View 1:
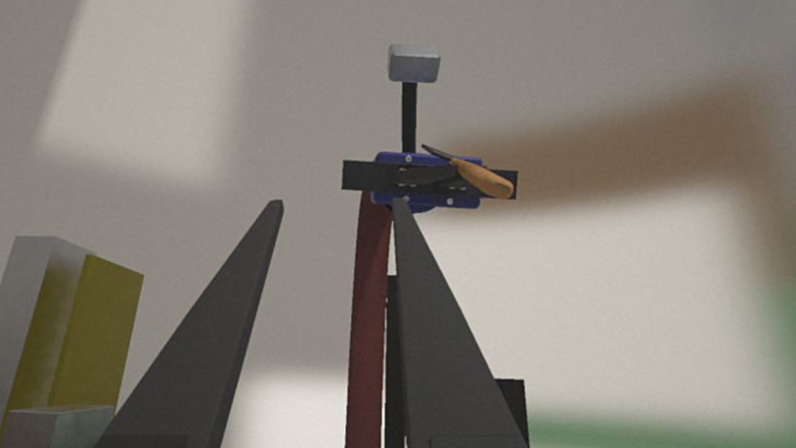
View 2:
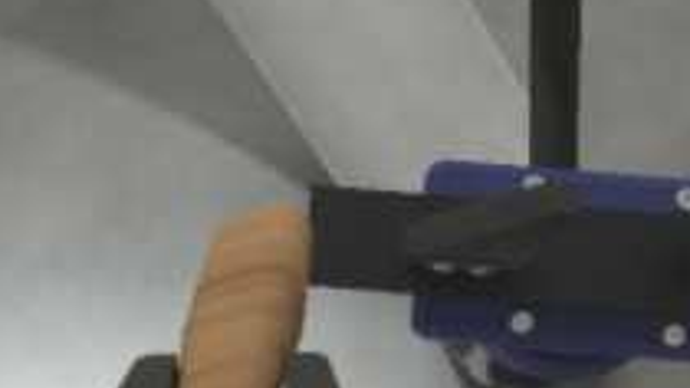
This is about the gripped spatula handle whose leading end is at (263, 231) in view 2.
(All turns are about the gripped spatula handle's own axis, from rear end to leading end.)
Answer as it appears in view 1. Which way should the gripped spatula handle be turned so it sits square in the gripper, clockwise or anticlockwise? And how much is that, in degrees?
Anticlockwise, 17.2°

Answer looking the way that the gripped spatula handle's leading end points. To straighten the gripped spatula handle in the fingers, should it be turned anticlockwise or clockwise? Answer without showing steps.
Clockwise

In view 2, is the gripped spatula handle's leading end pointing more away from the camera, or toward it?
Away

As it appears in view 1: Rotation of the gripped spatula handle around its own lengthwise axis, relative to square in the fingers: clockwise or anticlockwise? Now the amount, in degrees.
Clockwise, 17.2°

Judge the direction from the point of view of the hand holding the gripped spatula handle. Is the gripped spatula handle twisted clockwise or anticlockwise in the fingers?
Anticlockwise
